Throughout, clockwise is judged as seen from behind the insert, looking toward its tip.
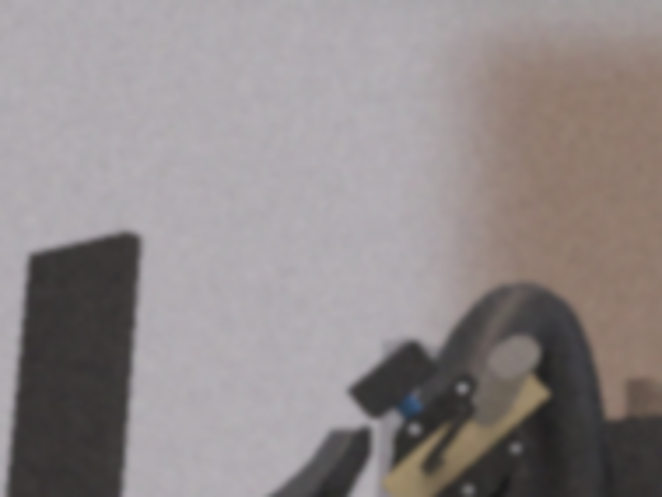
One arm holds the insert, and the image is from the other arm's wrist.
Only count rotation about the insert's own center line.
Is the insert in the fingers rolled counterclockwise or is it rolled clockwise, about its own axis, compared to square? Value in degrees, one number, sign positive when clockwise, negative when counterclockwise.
-9

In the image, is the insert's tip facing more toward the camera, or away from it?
Toward
